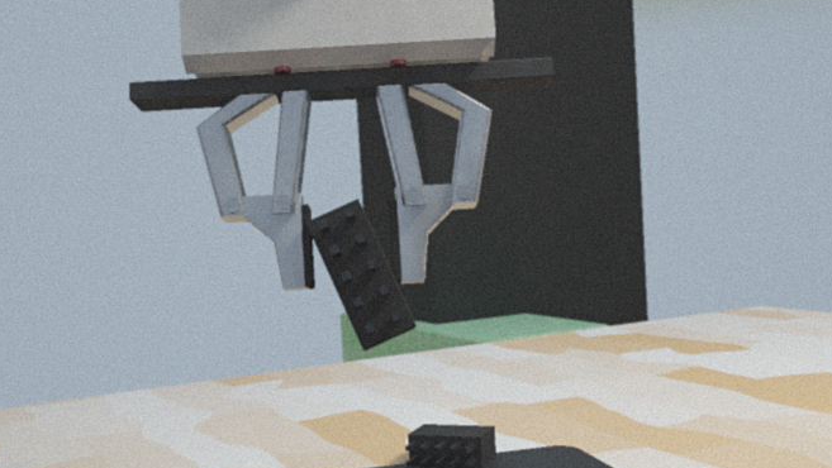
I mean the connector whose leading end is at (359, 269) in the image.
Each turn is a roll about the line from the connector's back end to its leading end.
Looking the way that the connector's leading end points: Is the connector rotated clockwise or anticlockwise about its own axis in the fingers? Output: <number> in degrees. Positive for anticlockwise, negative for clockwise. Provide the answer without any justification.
-21.1

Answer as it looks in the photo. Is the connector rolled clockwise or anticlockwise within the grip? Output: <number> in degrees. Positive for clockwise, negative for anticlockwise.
-21.1
